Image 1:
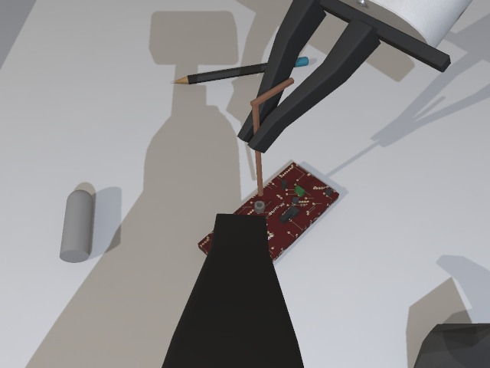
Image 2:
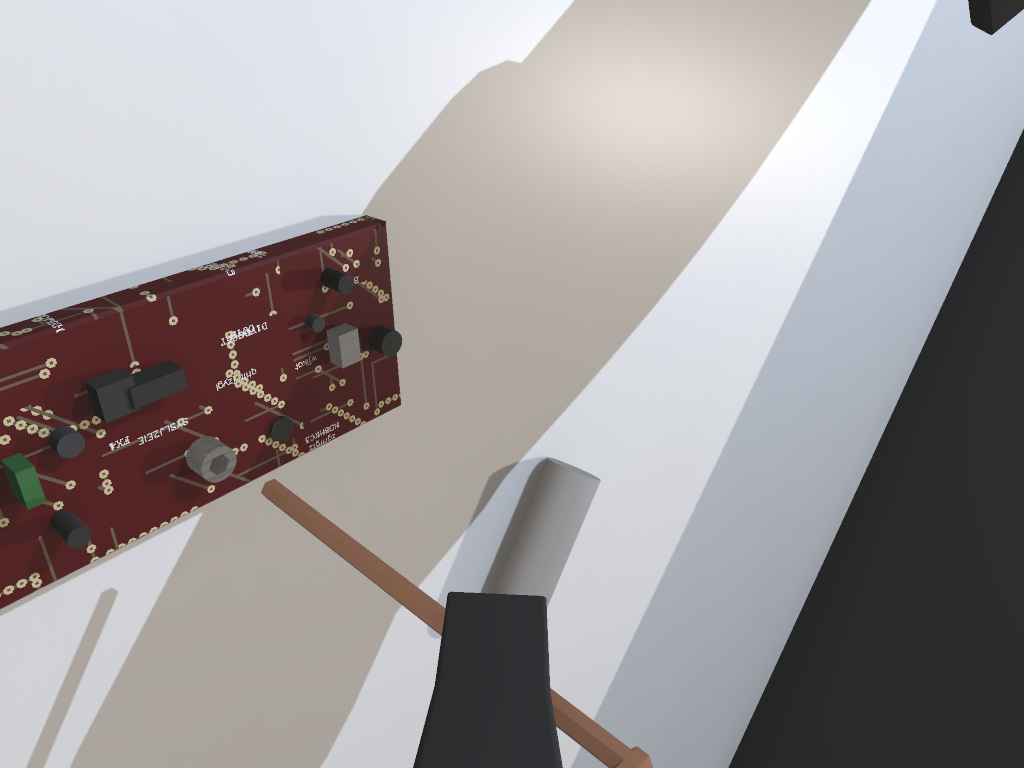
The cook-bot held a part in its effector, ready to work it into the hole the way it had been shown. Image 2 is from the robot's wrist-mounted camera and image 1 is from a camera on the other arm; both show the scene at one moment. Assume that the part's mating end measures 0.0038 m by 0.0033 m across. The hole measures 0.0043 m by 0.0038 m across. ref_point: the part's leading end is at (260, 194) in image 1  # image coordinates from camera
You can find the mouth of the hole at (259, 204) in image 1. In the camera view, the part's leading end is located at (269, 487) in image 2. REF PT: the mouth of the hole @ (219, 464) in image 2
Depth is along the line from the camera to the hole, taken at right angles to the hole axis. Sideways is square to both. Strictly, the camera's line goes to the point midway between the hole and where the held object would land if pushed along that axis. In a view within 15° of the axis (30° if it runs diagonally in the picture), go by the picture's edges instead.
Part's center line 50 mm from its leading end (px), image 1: (257, 142)
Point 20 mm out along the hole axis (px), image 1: (259, 188)
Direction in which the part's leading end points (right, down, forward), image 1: [0.07, 0.64, 0.77]
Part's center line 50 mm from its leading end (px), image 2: (467, 640)
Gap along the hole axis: 15.9 mm
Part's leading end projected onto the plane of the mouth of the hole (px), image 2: (221, 454)
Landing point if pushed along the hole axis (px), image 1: (260, 207)
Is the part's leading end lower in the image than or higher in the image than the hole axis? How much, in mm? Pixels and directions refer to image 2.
Higher, 1.7 mm
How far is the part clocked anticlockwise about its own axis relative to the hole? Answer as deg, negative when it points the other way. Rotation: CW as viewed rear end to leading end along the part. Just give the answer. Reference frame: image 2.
-5
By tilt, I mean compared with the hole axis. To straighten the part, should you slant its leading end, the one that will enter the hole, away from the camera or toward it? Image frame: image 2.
away
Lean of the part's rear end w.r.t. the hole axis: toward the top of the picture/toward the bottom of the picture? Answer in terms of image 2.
Down
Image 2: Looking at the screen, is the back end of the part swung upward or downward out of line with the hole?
downward
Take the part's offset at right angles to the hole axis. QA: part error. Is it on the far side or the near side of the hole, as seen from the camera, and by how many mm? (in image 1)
Near side, 1.9 mm
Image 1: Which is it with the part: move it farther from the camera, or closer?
Move it farther from the camera, 1.9 mm.
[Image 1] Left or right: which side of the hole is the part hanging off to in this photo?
right
